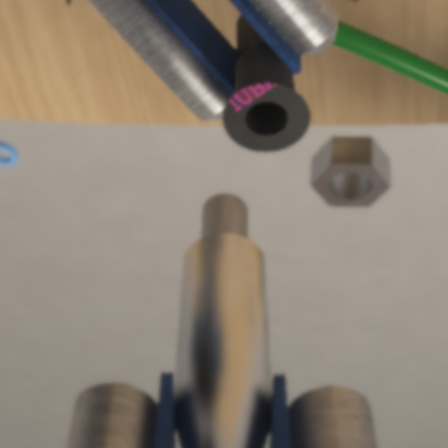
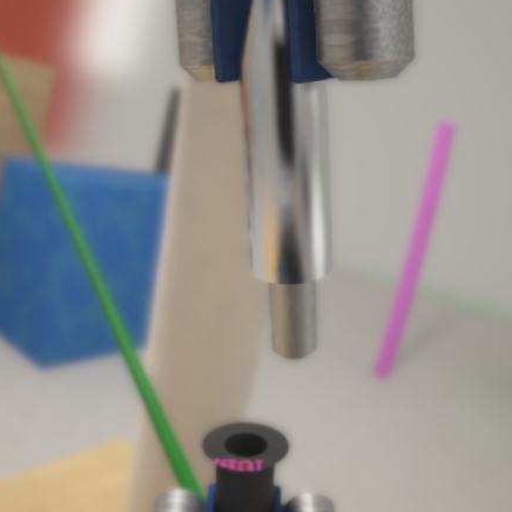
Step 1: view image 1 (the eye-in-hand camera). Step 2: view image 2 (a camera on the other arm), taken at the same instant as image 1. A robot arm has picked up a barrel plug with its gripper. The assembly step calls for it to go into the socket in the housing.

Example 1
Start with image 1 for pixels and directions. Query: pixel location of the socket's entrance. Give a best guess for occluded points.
[266, 118]
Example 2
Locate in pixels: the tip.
[225, 207]
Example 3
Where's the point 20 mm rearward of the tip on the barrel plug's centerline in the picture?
[223, 320]
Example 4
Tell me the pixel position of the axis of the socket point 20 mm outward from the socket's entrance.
[271, 223]
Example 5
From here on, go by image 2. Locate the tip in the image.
[294, 352]
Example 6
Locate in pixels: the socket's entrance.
[245, 444]
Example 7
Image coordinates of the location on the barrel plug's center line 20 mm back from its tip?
[288, 188]
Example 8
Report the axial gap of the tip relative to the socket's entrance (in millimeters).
14.8
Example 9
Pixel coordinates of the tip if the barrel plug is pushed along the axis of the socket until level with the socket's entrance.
[288, 452]
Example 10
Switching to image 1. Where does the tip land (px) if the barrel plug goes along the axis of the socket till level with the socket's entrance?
[226, 132]
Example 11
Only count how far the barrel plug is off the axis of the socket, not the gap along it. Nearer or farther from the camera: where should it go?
nearer
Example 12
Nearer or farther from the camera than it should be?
farther
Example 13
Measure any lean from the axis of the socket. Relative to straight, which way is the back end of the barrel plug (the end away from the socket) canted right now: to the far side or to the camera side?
Camera side
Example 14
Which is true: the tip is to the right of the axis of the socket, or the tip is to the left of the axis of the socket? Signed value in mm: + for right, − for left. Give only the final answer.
-5.4
